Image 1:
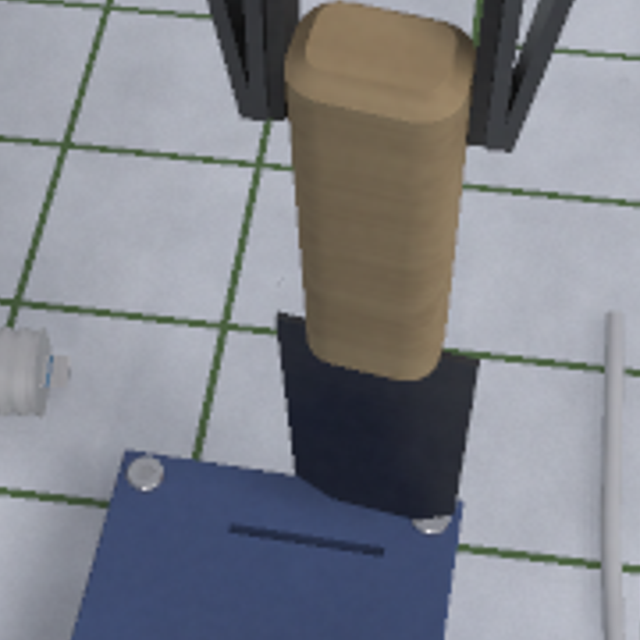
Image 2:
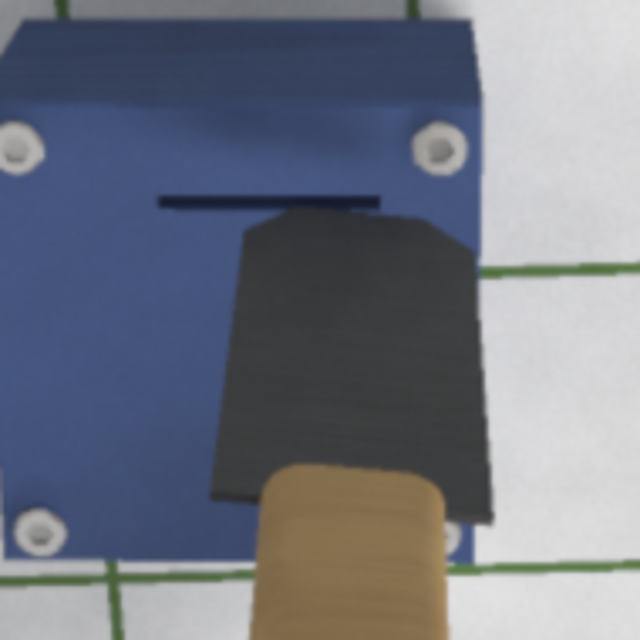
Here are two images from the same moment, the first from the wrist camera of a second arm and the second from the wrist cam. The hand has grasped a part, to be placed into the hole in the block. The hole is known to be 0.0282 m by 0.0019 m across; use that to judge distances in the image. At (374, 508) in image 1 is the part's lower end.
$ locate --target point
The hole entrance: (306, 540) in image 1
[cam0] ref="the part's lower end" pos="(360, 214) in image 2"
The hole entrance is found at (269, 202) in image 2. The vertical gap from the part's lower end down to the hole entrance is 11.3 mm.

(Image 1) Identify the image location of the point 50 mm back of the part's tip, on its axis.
(376, 381)

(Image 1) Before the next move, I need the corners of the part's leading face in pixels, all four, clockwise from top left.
(332, 496), (417, 517), (416, 520), (331, 499)

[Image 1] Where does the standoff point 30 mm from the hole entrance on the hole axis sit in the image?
(303, 456)

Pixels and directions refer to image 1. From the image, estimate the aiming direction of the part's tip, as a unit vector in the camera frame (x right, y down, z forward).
[0.03, 0.38, 0.92]

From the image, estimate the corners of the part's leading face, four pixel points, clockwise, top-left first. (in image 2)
(298, 206), (422, 218), (422, 222), (298, 210)

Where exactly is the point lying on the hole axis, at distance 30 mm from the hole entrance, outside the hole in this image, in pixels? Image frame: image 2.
(255, 289)

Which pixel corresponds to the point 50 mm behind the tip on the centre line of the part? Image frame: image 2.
(353, 437)

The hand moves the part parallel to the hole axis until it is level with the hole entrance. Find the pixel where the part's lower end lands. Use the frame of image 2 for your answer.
(361, 184)

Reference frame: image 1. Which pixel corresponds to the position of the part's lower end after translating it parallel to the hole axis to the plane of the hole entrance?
(372, 537)

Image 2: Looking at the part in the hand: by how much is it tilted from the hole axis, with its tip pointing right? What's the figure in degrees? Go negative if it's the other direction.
-1

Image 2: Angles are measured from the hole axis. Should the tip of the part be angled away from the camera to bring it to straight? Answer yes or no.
yes

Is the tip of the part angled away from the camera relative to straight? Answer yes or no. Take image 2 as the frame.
no

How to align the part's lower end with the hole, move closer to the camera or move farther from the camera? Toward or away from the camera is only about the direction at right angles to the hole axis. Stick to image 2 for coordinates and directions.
Farther

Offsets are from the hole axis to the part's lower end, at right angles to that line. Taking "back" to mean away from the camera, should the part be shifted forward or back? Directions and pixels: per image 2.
back

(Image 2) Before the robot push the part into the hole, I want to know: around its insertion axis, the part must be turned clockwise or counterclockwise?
Counterclockwise

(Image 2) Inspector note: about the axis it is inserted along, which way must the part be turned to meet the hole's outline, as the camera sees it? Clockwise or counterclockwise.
counterclockwise

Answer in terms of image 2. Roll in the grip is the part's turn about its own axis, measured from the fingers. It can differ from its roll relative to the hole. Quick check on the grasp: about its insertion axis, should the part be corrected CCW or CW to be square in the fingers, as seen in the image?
CCW

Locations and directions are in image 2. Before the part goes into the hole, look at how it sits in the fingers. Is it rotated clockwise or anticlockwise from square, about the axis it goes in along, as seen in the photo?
It's rotated clockwise from square.
